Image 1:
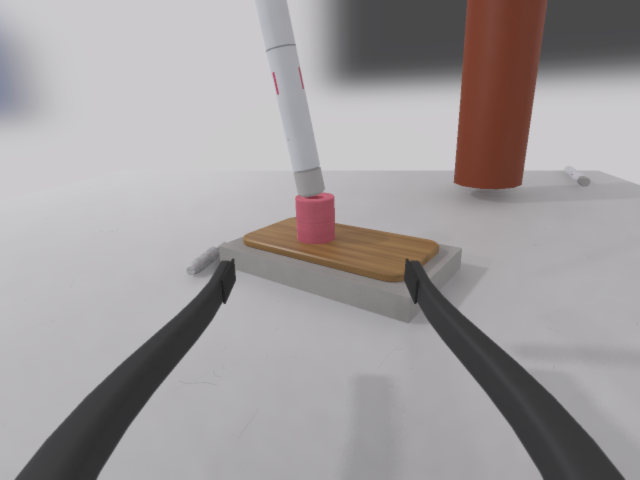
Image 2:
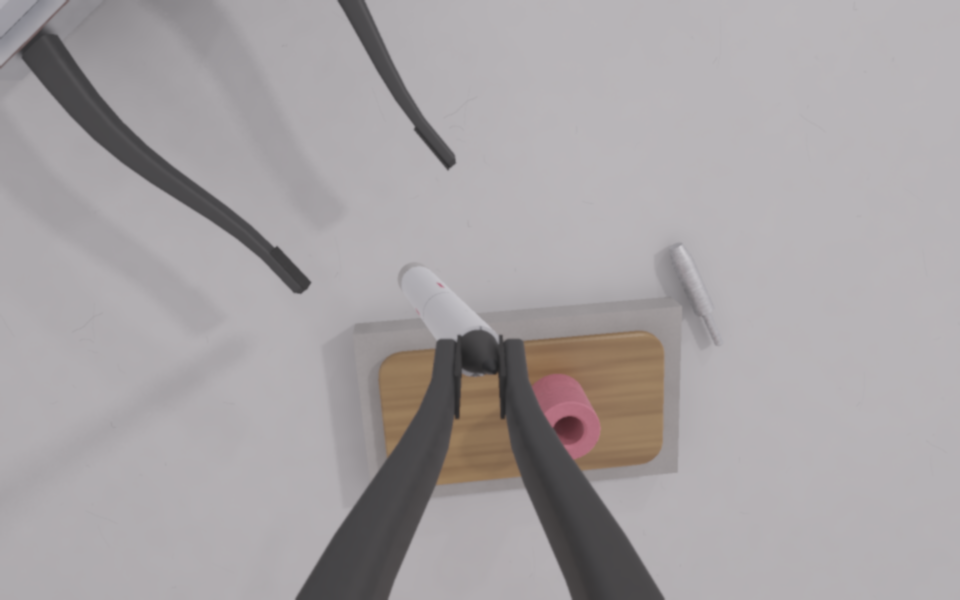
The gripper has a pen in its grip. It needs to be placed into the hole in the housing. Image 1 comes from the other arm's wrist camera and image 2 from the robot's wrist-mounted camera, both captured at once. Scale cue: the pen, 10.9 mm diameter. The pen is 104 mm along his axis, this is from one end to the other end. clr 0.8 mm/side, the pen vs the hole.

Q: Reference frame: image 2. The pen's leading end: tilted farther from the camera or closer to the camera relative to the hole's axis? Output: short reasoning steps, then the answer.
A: Leading end at (414, 278)
50 mm back along its center line: (442, 311)
If it were straight, that would be at (415, 331)
The difference has a component of 10.2 px closer to the camera
At about 3.7 px/mm, that's 10.2 / 3.7 = 2.8 mm
Its rear end leans asin(2.8 / 50) = 3° that way, so its leading end points farther from the camera
=> farther
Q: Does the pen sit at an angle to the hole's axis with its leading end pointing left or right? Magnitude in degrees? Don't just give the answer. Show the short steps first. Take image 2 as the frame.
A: Leading end at (414, 278)
50 mm back along its center line: (442, 311)
If it were straight, that would be at (415, 331)
The difference has a component of 31.8 px right
At about 3.9 px/mm, that's 31.8 / 3.9 = 8.2 mm
Its rear end leans asin(8.2 / 50) = 9° that way, so its leading end points left
=> left, 9°
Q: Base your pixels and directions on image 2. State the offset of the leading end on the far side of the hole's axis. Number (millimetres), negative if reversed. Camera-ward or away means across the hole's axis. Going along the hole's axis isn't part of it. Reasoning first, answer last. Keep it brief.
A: Image 2: leading end at (414, 278), hole at (568, 431)
Image 1: leading end at (312, 193), hole at (314, 196)
Let g be the gap along the axis, d the offset away from image 2's camera, and s the offset to the right in image 2
s ≈ -36.2 mm
In image 2 it looks -63.4 mm out along the axis: 0.5 g + 0.86 d + 0.11 s = -63.4
In image 1 it looks 1.0 mm out along the axis: 0.97 g + 0.2 d + 0.09 s = 1.0
Solving: g = 21.2 mm, d = -81.4 mm
=> -81.4
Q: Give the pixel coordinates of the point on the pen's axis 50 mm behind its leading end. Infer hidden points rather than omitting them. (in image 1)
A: (282, 58)
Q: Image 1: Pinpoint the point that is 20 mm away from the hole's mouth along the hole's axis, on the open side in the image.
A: (313, 164)
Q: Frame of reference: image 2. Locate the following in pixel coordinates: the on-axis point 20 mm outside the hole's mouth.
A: (580, 458)
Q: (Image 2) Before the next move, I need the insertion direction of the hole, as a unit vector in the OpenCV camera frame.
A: [-0.09, -0.30, 0.95]
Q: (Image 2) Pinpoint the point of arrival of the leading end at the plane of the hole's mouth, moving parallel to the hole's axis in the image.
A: (413, 261)
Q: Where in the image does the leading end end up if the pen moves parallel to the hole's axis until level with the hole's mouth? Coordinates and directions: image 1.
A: (313, 244)
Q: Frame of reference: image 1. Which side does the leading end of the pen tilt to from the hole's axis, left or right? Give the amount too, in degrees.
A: right, 10°
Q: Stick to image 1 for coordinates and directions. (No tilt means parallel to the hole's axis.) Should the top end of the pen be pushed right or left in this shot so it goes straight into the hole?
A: Right.
